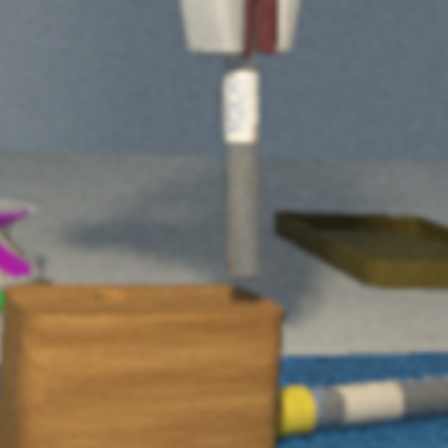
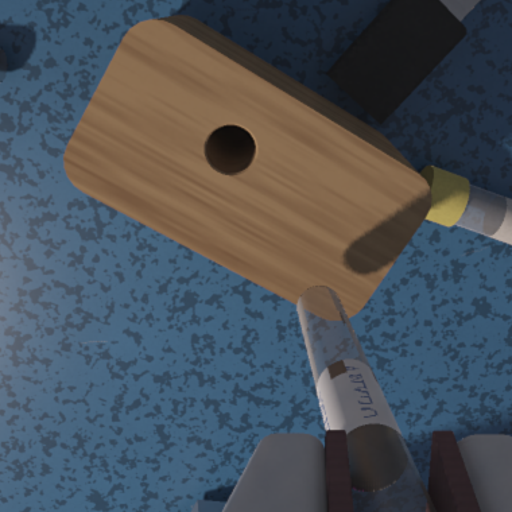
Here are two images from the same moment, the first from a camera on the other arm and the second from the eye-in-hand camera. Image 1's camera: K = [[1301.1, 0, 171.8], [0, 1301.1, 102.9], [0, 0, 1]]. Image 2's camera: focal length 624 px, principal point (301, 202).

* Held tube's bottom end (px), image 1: (244, 277)
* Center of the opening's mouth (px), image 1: (112, 295)
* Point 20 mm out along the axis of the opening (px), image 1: (117, 216)
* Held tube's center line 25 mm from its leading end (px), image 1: (242, 175)
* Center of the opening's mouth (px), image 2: (231, 149)
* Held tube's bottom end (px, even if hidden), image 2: (318, 304)
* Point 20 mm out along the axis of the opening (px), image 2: (225, 178)
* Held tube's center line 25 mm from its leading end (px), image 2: (337, 361)
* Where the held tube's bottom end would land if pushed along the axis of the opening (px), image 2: (314, 287)
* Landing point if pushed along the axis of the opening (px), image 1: (242, 308)
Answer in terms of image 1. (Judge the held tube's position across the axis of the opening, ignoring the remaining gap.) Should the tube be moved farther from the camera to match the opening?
Yes
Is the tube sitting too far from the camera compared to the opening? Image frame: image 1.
No
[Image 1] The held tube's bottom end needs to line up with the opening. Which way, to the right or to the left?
Left
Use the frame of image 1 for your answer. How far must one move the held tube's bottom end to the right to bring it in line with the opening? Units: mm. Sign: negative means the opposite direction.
-32
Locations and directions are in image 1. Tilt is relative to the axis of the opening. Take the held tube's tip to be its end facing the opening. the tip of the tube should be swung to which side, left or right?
left
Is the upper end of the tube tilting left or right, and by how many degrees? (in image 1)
Left, 4.5 degrees
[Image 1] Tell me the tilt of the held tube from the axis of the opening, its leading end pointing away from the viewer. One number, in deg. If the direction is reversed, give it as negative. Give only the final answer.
-5.8
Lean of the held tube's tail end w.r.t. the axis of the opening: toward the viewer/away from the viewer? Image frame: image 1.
Away
